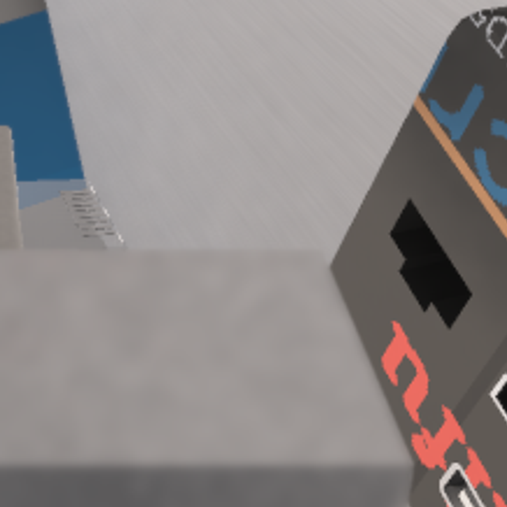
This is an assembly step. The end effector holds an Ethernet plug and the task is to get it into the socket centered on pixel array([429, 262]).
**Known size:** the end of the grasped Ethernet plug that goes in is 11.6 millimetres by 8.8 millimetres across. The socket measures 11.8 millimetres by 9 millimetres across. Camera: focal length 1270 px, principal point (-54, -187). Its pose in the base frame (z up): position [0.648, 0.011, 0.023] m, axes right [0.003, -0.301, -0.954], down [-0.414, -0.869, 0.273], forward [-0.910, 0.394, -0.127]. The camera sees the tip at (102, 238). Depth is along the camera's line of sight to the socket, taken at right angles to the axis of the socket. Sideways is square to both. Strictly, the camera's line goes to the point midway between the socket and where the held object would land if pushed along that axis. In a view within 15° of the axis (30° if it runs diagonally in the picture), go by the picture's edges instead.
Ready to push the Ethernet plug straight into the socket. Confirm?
No. Tilt the Ethernet plug's tail end 7 deg down in the image, pivoting on its tip. Turn it 20 deg clockwise, as seen from its tail end. Shift the Ethernet plug 8.8 mm down in the image and 2.5 mm toward the camera. Then push it straight in.

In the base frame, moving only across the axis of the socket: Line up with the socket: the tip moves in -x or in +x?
+x

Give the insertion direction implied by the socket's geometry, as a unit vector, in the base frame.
[-0.22, -0.10, -0.97]

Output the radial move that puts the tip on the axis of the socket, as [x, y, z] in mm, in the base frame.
[2.0, -8.9, 0.5]

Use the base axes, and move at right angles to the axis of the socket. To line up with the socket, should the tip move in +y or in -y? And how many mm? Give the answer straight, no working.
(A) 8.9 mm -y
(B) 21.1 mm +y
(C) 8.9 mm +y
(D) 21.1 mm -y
A
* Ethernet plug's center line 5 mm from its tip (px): (56, 241)
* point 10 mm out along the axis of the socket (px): (348, 280)
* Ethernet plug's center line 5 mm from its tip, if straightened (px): (57, 247)
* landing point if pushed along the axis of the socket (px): (390, 182)
